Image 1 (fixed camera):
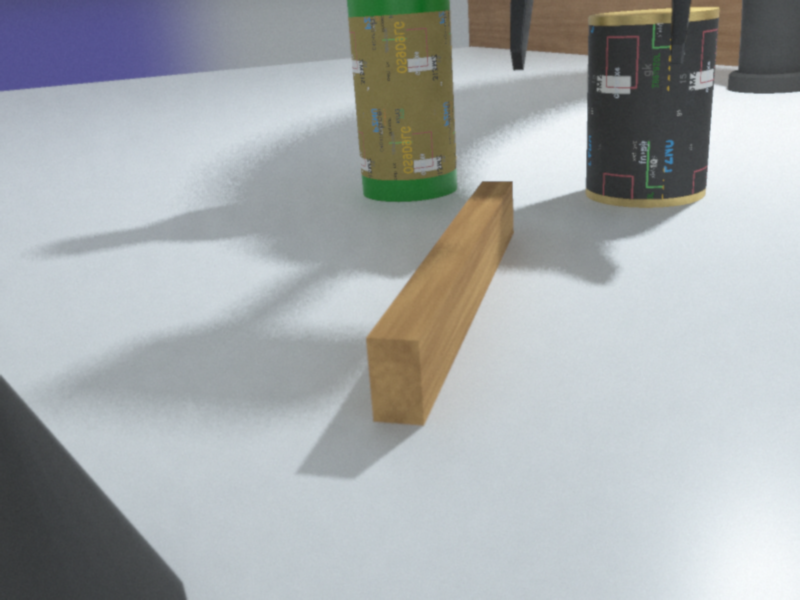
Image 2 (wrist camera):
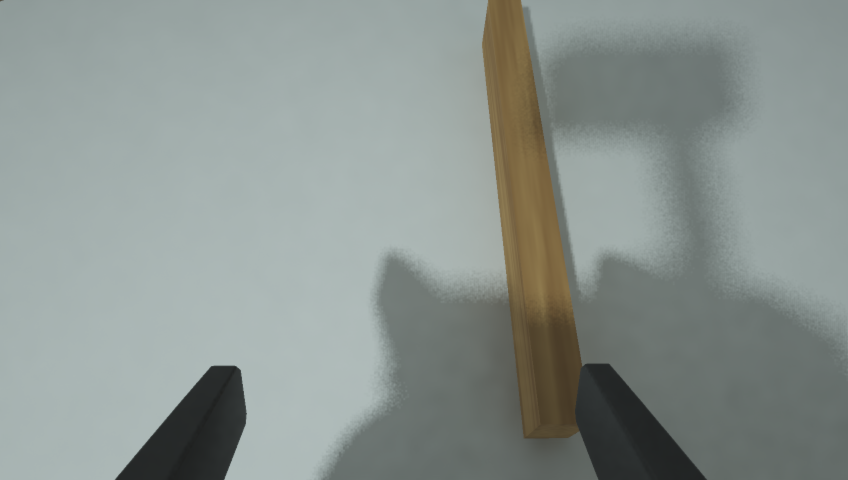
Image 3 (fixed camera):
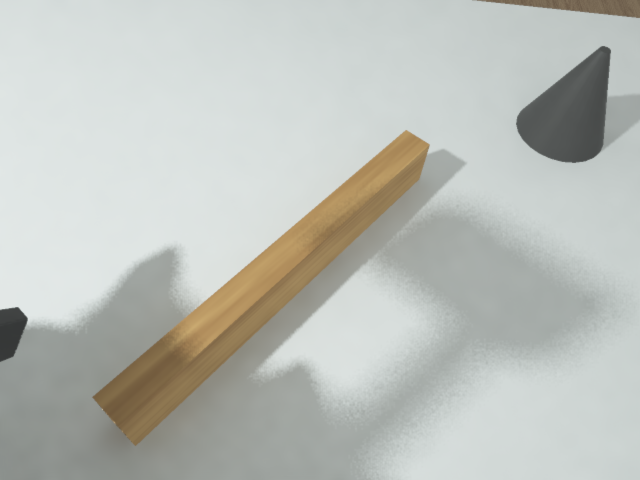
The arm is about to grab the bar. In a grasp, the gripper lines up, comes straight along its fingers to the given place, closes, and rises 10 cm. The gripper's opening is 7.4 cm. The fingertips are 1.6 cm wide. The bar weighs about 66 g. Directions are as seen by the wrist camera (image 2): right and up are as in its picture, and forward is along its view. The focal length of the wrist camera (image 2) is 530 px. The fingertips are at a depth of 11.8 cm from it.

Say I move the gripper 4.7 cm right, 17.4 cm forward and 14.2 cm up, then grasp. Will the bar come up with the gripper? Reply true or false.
true

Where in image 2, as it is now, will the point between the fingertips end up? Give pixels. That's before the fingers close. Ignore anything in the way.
(503, 43)

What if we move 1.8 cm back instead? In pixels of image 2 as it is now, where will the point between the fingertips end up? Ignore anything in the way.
(409, 418)

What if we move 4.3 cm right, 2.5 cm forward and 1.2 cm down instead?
(573, 407)

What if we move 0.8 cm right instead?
(446, 391)

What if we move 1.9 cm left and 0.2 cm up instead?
(325, 383)
